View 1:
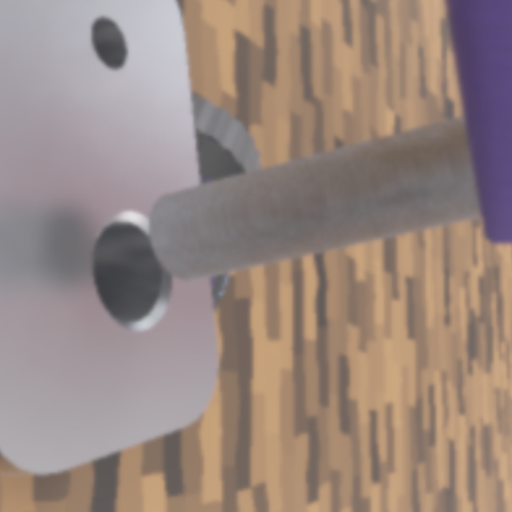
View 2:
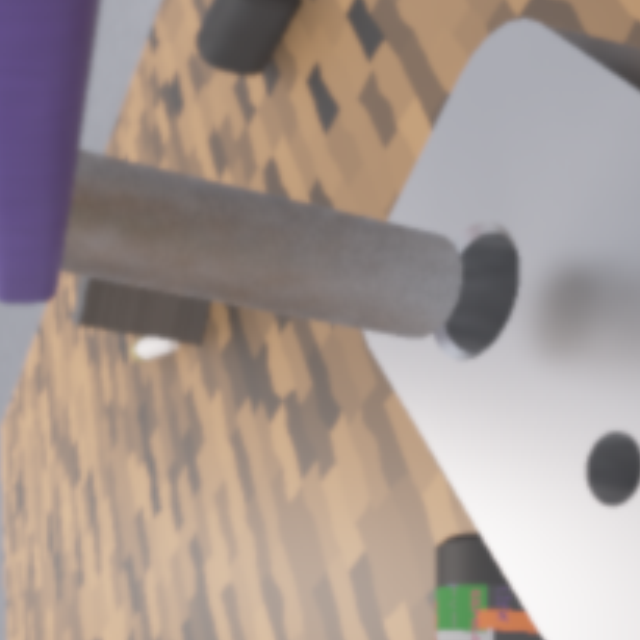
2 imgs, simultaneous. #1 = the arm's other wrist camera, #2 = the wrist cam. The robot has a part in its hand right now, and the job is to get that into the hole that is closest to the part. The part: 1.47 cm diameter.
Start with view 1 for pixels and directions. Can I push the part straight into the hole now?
No. Swing the part's rear end 6° down in the image and 4° farther from the camera, pivoting on its tip. Move the part 4.9 mm down in the image and 1.5 mm farther from the camera. Then guide it straight in.
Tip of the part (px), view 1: (181, 237)
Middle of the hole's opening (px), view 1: (135, 271)
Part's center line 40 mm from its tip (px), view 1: (396, 185)
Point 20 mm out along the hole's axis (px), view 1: (238, 261)
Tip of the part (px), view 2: (422, 286)
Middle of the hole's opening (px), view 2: (472, 290)
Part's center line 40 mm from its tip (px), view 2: (161, 230)
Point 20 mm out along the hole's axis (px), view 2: (345, 266)
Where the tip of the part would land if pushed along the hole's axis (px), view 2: (492, 299)
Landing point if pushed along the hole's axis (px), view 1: (125, 242)
